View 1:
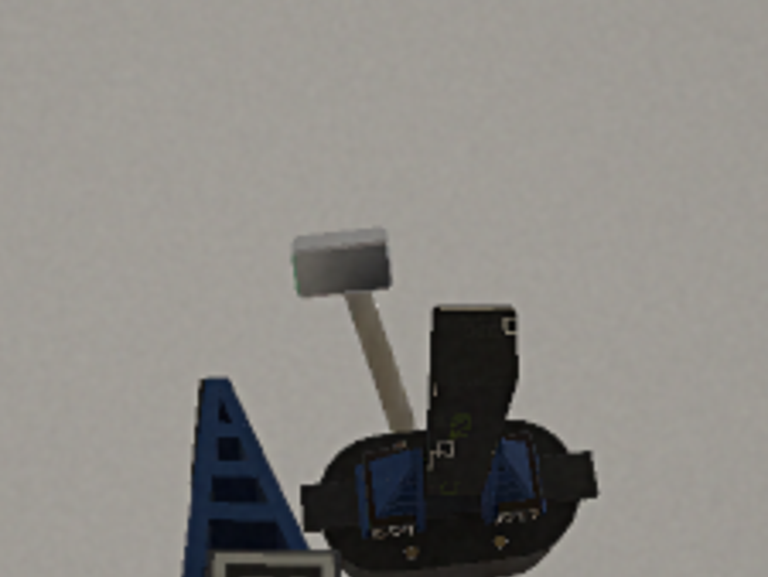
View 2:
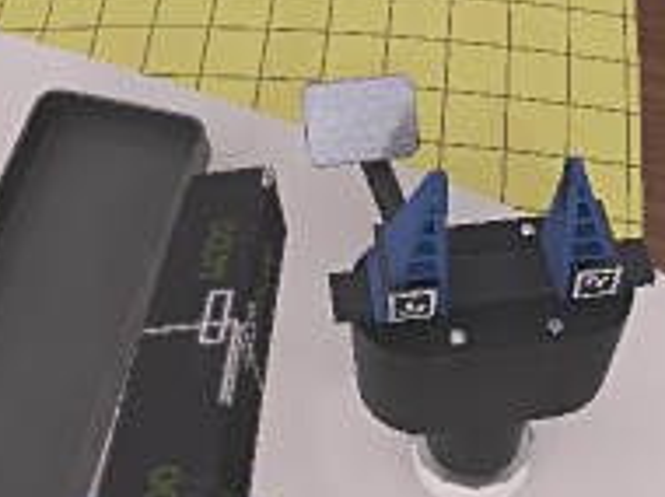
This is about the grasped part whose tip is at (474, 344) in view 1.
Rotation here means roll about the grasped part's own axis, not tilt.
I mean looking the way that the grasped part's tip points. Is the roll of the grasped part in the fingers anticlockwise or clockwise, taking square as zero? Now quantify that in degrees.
8 deg anticlockwise
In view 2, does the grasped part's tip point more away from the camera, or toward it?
Away
